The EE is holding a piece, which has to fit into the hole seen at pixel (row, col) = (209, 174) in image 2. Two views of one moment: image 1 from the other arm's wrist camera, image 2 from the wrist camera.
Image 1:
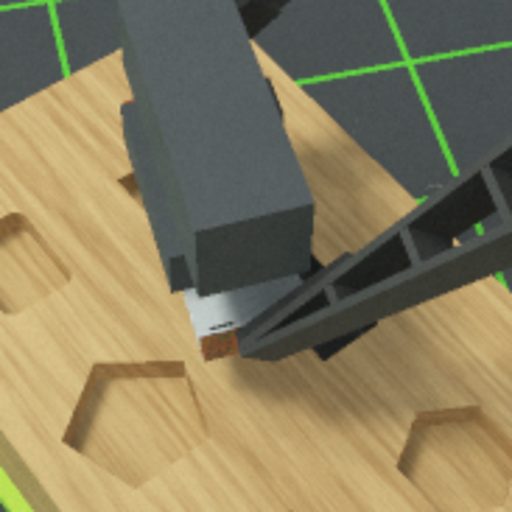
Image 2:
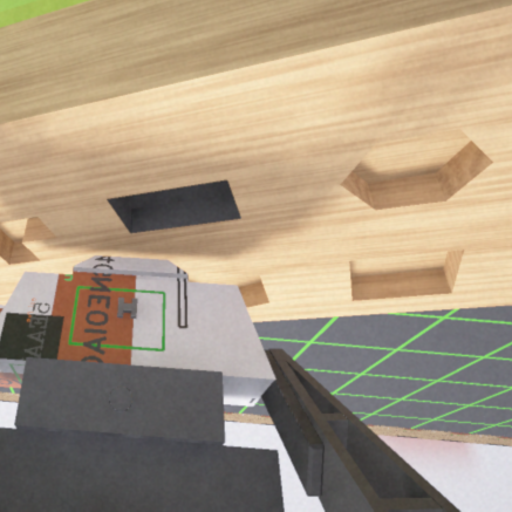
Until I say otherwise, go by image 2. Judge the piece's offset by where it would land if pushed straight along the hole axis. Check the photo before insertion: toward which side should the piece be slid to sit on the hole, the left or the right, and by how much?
The right, 9 mm

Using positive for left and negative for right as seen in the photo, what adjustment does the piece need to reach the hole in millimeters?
-9 mm

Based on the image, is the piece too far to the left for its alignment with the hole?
Yes

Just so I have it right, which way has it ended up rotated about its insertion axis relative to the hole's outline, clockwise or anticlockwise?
Clockwise

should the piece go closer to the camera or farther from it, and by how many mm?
closer to the camera, 19 mm

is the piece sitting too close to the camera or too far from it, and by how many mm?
too far from the camera, 19 mm

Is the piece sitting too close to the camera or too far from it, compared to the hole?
Too far
